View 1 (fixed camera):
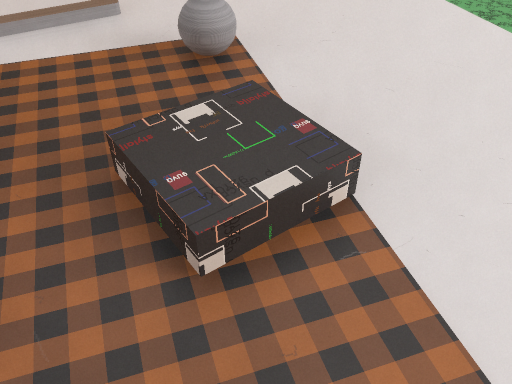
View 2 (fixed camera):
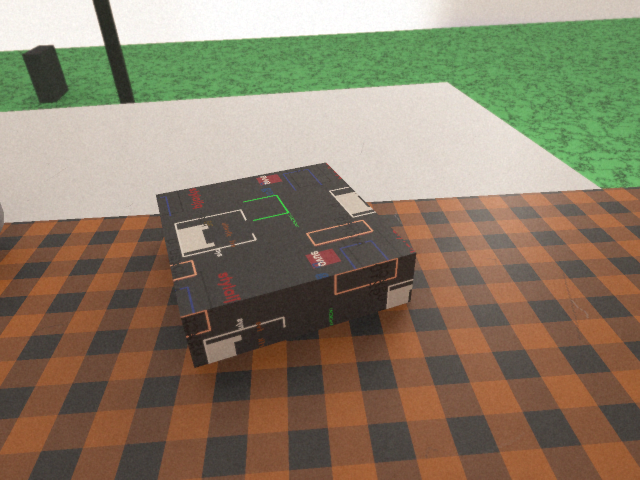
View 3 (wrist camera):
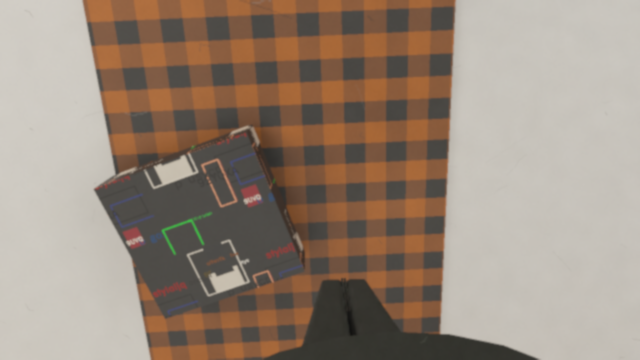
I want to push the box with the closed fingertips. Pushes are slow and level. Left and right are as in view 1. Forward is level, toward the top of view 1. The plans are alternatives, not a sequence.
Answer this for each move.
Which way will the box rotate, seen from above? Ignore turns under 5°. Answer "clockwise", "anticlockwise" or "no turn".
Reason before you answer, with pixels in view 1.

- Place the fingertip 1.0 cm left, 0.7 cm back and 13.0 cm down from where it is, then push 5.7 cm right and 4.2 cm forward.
Center of mass: [230, 162]
Path: [60, 244] to [199, 183]
The line of the push goes through the center of mass.
That leaves almost no lever to turn it.
Answer: no turn

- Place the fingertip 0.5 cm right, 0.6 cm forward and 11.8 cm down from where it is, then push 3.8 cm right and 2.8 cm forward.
Center of mass: [230, 162]
Path: [98, 204] to [191, 165]
Looking along the push, its line passes 0.1 cm left of the center of mass.
That leaves almost no lever to turn it.
Answer: no turn

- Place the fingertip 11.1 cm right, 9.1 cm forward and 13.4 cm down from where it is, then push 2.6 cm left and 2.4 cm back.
Center of mass: [230, 162]
Path: [315, 126] to [274, 149]
The line of the push goes through the center of mass.
That leaves almost no lever to turn it.
Answer: no turn

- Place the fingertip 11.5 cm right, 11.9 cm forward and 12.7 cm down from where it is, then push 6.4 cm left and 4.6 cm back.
Center of mass: [230, 162]
Path: [318, 93] to [212, 135]
Looking along the push, its line passes 2.8 cm right of the center of mass.
Pushing on the right turns it counterclockwise.
Answer: anticlockwise

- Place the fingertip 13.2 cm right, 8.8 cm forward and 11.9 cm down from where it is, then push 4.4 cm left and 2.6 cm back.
Center of mass: [230, 162]
Path: [355, 107] to [280, 133]
The line of the push goes through the center of mass.
That leaves almost no lever to turn it.
Answer: no turn
